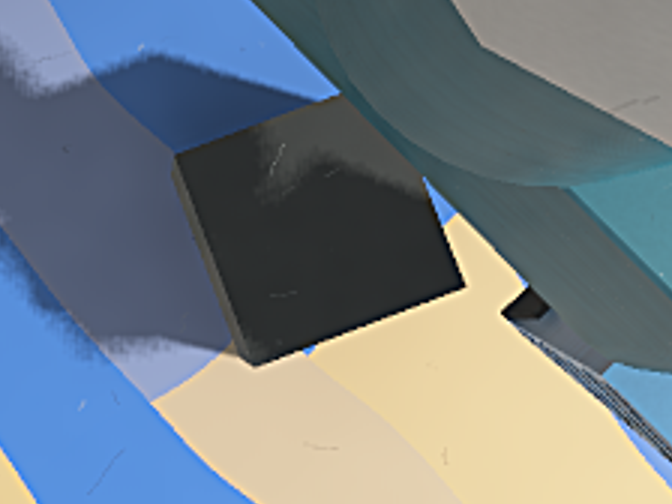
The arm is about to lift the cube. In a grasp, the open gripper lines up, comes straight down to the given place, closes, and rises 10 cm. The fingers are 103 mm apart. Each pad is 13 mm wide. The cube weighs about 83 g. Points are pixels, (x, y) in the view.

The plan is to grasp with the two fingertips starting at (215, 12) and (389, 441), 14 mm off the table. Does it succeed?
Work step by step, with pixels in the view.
Way in: clear.
The fingers overlap it by 31 mm from their tips.
Width at the pads: 44 mm
Once gripped, the pads press on it head-on.
Weight: about 83 g
Center of mass: (306, 227), 1 mm horizontally from the middle of where it's gripped
The pads can hold that.
Answer: Yes
